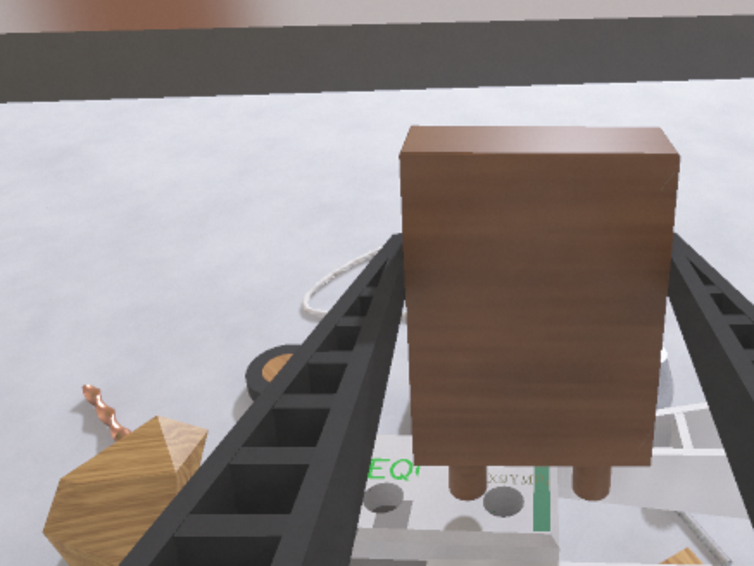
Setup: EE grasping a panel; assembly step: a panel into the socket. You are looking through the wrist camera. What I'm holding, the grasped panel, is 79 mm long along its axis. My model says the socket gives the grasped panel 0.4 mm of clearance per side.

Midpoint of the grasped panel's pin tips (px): [529, 488]
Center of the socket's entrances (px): [443, 499]
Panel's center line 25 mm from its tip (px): [531, 391]
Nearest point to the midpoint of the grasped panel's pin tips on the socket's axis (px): [442, 485]
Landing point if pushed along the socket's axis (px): [529, 503]
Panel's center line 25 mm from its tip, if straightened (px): [530, 392]
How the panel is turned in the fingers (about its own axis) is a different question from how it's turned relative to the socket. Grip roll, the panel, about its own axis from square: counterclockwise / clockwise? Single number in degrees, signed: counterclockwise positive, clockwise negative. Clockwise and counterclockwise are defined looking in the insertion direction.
0
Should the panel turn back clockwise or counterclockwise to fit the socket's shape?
clockwise
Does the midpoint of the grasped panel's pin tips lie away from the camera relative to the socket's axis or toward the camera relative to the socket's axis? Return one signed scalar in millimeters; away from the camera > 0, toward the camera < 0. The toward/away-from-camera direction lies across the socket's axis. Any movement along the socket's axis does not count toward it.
-1.9
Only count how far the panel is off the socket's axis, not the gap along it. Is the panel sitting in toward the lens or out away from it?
in
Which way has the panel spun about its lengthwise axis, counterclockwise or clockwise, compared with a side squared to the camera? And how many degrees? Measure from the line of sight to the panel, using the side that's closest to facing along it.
3° counterclockwise
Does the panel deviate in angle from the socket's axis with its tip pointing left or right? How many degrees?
1° left
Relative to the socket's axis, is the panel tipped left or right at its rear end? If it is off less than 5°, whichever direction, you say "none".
none
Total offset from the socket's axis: 18.8 mm
